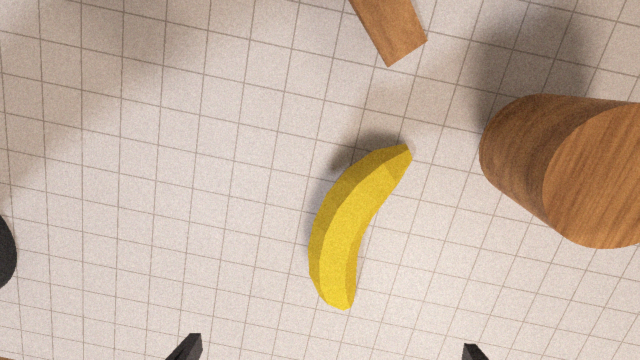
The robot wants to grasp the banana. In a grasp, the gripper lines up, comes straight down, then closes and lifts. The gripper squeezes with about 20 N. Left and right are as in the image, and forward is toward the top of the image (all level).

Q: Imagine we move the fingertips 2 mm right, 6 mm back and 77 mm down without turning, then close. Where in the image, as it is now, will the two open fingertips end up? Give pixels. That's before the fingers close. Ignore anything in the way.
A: [258, 245] and [414, 249]

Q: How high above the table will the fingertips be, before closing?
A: 35 mm

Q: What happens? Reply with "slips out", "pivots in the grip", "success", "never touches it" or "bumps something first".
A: never touches it
